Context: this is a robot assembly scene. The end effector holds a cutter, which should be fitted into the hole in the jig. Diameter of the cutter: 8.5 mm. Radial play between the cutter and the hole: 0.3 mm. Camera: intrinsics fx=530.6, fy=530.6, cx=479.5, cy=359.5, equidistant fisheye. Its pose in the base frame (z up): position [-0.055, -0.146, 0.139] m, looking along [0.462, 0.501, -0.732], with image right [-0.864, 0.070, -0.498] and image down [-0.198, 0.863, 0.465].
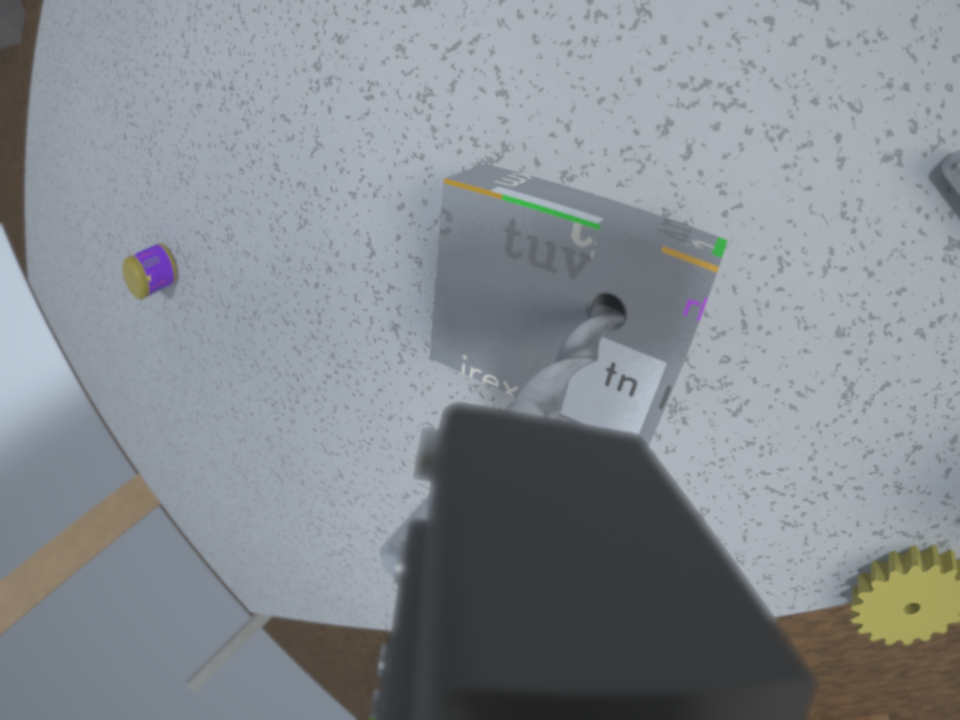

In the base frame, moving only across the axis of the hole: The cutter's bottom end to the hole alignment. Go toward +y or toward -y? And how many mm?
0 mm

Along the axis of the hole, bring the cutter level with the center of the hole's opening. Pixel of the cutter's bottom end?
[610, 311]

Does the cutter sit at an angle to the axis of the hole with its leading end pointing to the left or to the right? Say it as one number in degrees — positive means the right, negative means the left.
0

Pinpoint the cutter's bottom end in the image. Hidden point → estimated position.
[608, 314]

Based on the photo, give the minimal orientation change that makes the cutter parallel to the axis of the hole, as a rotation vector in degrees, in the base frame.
[0, 0, 0]

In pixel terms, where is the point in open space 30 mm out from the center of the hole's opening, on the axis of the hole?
[561, 369]

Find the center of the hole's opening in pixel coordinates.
[606, 311]

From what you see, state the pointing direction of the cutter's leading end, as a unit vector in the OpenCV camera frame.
[0.50, -0.47, 0.73]

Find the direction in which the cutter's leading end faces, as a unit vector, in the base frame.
[0.00, 0.00, -1.00]

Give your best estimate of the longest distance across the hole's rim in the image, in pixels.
36 px

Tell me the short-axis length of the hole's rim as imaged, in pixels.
31 px

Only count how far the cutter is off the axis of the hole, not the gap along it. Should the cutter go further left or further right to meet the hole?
left

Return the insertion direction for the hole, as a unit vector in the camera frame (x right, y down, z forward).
[0.50, -0.47, 0.73]

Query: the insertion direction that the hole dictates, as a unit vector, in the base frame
[0.00, 0.00, -1.00]
